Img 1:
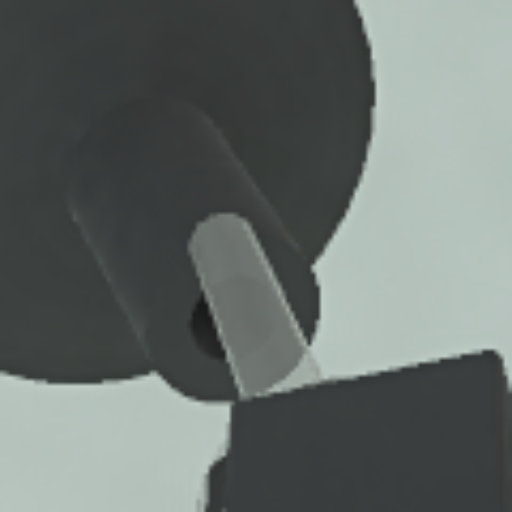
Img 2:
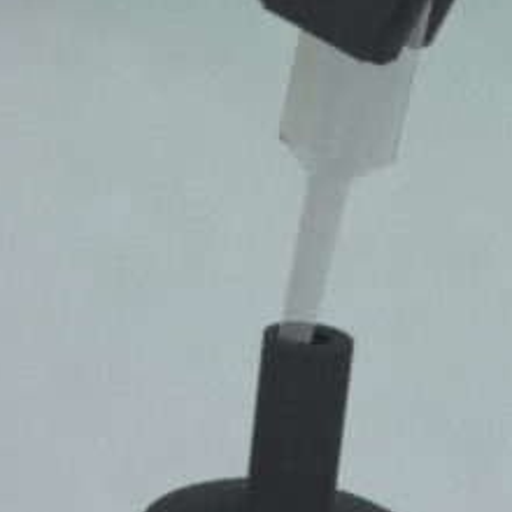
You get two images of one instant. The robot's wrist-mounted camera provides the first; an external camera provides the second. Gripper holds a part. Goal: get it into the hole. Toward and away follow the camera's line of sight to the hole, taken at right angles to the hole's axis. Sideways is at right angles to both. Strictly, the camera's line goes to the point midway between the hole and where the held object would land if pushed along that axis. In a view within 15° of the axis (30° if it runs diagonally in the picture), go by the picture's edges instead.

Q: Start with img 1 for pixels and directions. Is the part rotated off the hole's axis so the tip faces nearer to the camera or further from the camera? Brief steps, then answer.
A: If it were straight, the part would be seen about 31° from end-on
It's seen about 36° from end-on
Its rear end leans 36 - 31 = 5° further from the camera, so its tip points nearer to the camera
Answer: Nearer
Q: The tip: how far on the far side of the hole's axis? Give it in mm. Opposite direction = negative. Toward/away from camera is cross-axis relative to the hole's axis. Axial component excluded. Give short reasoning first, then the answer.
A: Img 1: tip at [221, 241], hole at [234, 318]
Img 2: tip at [294, 337], hole at [308, 336]
Let g be the gap along the axis, d the offset away from img 1's camera, and s the offset to the right in img 1
s ≈ 1.4 mm
In img 1 it looks -3.4 mm out along the axis: 0.53 g + 0.85 d - 0.01 s = -3.4
In img 2 it looks -0.2 mm out along the axis: 0.94 g + 0.33 d - 0.01 s = -0.2
Solving: g = 1.5 mm, d = -4.9 mm
Answer: -4.9
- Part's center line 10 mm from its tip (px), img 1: [272, 364]
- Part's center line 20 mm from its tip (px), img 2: [338, 138]
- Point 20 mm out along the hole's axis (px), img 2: [331, 143]
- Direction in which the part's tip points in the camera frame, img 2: [-0.19, 0.96, 0.21]
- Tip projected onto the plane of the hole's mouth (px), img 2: [293, 352]
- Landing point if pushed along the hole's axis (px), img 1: [212, 227]
